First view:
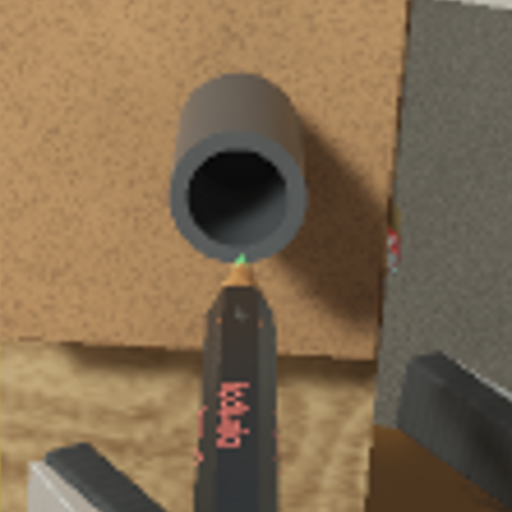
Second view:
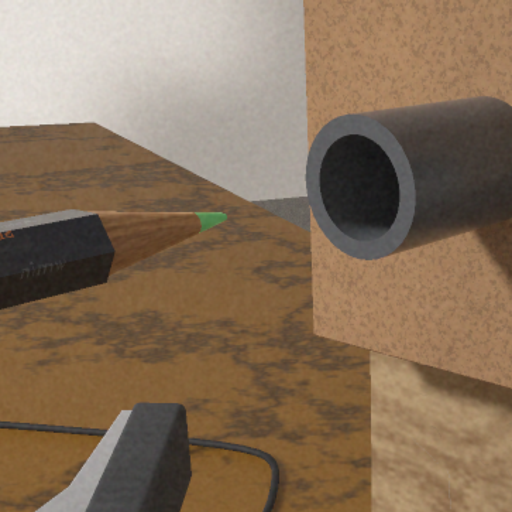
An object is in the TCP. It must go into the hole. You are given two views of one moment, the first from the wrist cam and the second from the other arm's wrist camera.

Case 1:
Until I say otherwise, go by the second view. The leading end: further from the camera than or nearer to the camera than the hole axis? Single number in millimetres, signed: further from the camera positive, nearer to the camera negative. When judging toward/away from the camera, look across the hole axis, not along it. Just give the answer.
-0.7
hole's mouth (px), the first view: [237, 198]
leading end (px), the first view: [241, 259]
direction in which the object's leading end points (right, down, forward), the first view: [-0.05, -0.49, 0.87]
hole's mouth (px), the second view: [358, 188]
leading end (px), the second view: [224, 216]
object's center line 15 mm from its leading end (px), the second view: [113, 240]
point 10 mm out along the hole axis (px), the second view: [305, 200]
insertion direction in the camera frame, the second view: [0.58, -0.31, 0.76]
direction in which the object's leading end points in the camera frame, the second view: [0.58, -0.31, 0.76]
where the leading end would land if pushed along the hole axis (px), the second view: [362, 186]
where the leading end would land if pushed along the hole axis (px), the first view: [243, 196]
